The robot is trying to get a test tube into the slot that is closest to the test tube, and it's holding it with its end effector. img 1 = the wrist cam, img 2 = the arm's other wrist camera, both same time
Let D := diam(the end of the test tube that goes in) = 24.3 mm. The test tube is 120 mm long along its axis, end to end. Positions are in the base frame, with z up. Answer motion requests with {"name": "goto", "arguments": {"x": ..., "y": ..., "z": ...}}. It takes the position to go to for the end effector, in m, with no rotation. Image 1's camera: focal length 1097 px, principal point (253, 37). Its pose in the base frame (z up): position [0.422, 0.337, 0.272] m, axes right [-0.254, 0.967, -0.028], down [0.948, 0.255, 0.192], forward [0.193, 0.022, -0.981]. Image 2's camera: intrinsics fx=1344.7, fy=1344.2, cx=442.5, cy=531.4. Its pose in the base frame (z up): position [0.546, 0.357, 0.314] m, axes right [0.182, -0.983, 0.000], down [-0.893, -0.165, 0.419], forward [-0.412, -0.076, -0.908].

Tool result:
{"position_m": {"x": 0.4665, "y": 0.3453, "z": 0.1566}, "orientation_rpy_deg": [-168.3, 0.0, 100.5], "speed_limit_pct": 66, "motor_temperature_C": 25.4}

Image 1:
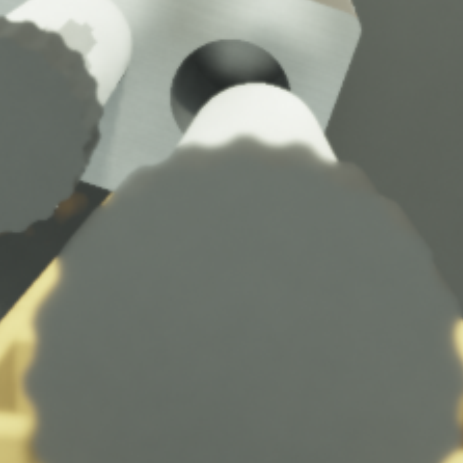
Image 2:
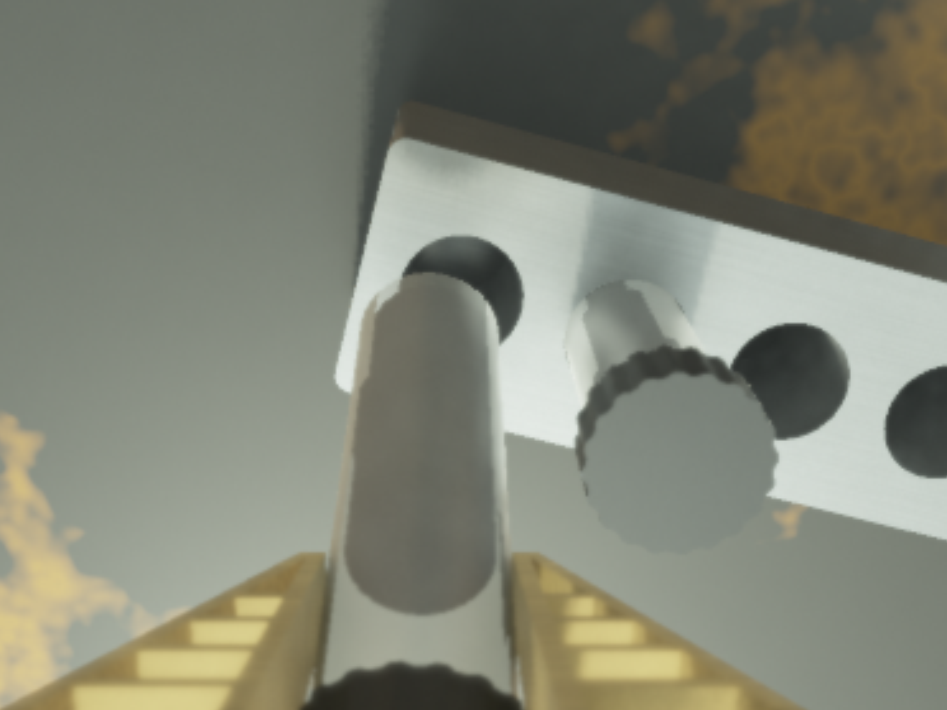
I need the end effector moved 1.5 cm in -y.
{"name": "goto", "arguments": {"x": 0.4665, "y": 0.3303, "z": 0.1566}}
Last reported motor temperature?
25.4 C
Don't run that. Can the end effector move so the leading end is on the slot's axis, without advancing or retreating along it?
{"name": "goto", "arguments": {"x": 0.4661, "y": 0.3392, "z": 0.1566}}
